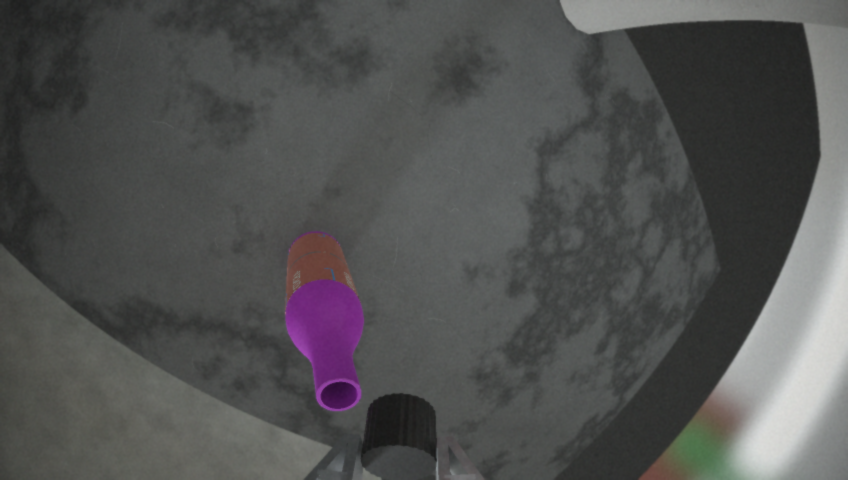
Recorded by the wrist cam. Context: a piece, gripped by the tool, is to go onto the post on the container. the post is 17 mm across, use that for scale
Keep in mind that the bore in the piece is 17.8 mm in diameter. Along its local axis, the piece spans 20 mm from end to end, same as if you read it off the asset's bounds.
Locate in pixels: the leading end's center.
(401, 414)
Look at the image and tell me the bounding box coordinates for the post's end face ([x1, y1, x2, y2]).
[316, 378, 361, 411]
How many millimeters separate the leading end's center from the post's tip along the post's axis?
18 mm
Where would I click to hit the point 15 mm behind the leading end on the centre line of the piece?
(399, 451)
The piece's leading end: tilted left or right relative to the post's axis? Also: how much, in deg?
Right, 19.4°
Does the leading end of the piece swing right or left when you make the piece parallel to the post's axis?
Left
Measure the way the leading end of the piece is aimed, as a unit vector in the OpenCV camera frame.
[0.00, -0.41, 0.91]
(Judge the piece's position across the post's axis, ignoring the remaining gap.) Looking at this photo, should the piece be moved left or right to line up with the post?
It should be moved left.
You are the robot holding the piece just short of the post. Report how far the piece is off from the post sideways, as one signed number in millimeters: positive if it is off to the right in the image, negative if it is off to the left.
+19 mm
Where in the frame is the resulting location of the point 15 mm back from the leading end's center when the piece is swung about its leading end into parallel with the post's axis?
(415, 447)
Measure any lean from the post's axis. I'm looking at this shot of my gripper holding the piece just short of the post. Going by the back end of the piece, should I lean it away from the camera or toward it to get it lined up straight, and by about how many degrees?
Toward the camera, 3.0°
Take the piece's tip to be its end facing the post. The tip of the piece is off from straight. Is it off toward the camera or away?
toward
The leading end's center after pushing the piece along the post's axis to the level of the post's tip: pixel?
(388, 381)
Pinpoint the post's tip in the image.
(339, 395)
